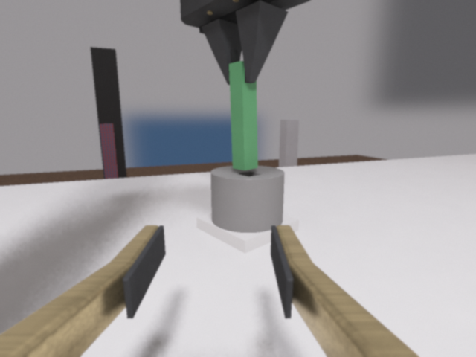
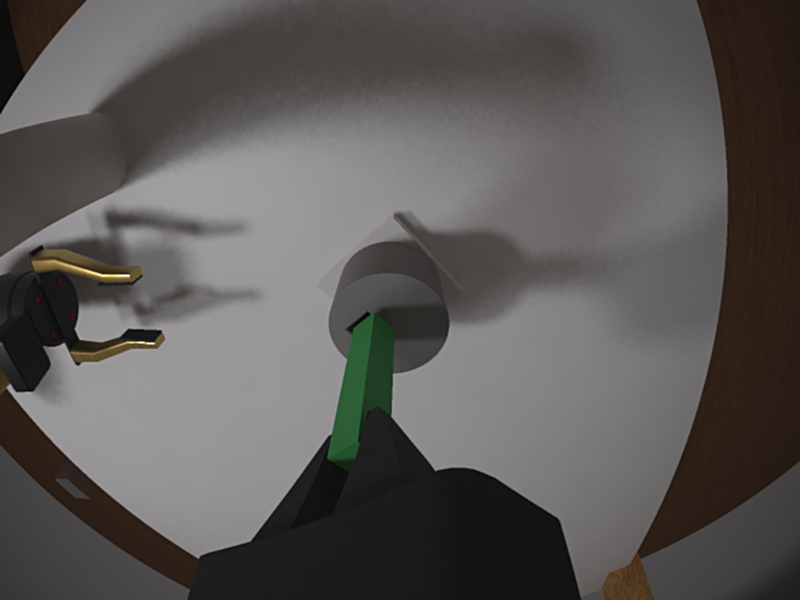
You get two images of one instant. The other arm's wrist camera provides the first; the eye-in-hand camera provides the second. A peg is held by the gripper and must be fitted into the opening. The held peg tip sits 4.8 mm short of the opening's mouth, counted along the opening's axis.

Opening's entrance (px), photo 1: [249, 173]
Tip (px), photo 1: [245, 167]
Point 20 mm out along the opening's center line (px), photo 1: [249, 152]
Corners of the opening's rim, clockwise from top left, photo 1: [235, 173], [249, 171], [262, 173], [248, 176]
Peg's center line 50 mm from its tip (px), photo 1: [243, 114]
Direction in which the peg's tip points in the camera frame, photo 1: [0.03, 0.97, 0.23]
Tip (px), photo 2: [374, 329]
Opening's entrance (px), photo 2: [367, 330]
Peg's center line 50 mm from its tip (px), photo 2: [367, 386]
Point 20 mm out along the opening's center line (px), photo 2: [365, 350]
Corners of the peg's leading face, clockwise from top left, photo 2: [353, 328], [374, 311], [394, 330], [373, 346]
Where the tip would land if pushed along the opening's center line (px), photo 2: [374, 325]
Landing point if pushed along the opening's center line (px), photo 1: [245, 172]

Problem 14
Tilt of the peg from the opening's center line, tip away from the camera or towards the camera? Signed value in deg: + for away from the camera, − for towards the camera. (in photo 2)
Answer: 2

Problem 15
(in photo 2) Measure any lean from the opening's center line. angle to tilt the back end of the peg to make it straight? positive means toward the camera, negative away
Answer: -2°

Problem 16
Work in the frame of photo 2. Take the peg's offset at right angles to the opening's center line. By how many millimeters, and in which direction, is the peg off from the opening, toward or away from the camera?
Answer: 4.4 mm toward the camera

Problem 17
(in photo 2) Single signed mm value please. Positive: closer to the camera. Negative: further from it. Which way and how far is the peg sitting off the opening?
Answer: 4.4

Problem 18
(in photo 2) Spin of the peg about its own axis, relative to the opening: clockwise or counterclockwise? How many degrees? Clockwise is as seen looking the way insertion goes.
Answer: 0°

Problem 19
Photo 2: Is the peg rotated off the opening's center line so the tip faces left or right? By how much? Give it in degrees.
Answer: Right, 1°
